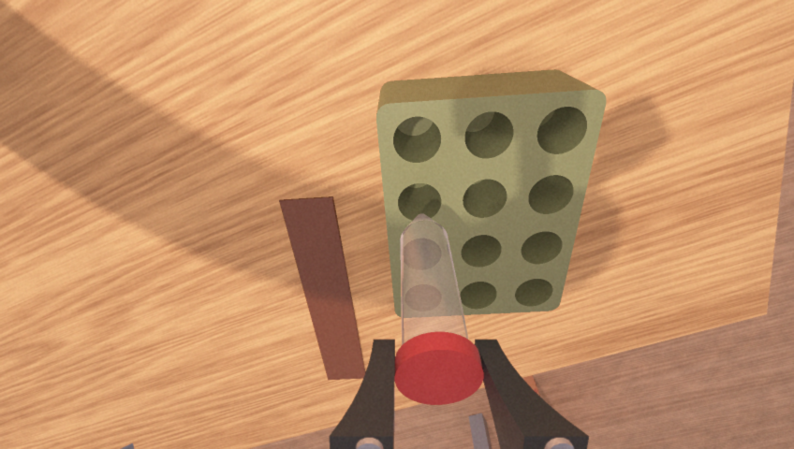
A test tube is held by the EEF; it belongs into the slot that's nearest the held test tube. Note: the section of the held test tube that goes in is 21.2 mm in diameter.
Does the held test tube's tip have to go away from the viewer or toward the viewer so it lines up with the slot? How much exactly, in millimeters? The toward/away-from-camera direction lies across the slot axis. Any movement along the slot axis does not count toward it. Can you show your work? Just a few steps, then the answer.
Tip at [421, 218], slot at [419, 202]
Gap along the axis ≈ 13.2 mm
Pushed straight in, it lands at [420, 204]
Its miss has a component of 2.2 px away from the viewer
Scale that way ≈ 1.69 px/mm
Offset = 2.2 / 1.69 = 1.3 mm
=> 1.3 mm toward
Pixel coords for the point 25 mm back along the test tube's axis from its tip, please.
[424, 248]
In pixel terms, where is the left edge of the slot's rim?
[397, 205]
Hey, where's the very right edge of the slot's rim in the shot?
[441, 200]
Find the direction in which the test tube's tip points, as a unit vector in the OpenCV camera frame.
[0.00, -0.54, 0.84]
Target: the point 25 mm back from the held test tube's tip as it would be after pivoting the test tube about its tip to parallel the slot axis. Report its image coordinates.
[424, 248]
